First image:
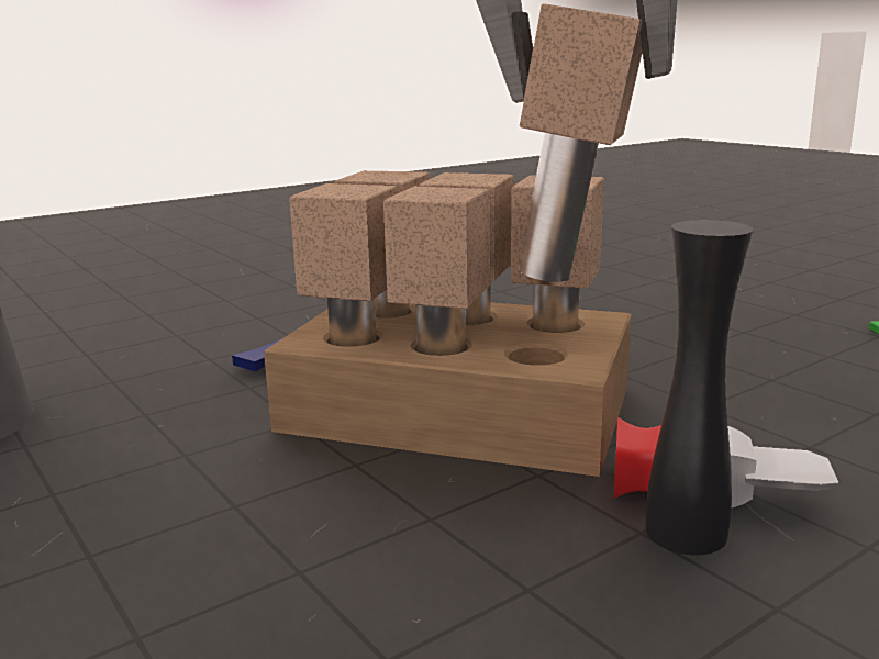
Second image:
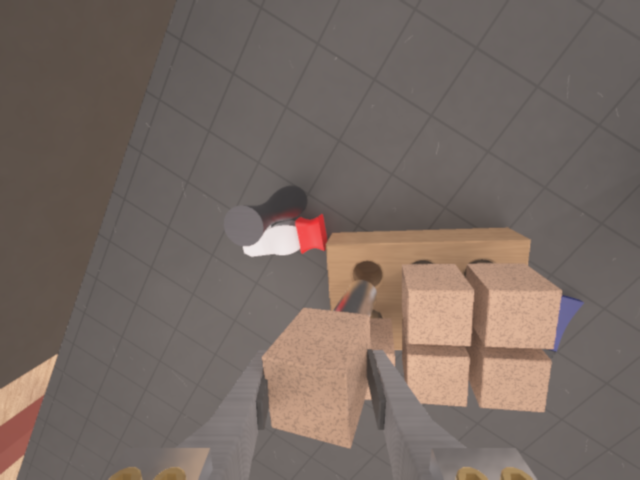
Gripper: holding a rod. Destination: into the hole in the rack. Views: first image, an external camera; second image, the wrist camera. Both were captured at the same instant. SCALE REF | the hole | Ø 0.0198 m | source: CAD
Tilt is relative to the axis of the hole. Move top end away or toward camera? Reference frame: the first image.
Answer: away
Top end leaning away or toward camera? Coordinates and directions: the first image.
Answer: toward
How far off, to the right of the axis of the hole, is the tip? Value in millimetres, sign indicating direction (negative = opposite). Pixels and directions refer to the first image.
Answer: 1.8
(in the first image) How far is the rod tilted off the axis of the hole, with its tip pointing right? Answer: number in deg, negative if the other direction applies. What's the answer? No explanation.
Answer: -10
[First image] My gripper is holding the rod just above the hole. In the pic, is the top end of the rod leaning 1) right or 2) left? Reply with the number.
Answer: 1
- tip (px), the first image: [542, 278]
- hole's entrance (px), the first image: [536, 353]
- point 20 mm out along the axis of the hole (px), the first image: [537, 298]
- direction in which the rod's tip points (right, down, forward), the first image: [-0.15, 0.92, 0.37]
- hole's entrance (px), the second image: [367, 275]
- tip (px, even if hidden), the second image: [362, 292]
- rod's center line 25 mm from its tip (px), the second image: [351, 313]
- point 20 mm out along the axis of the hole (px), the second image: [366, 287]
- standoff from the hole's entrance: 27.4 mm
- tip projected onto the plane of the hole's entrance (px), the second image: [364, 275]
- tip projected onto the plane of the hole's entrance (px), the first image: [541, 354]
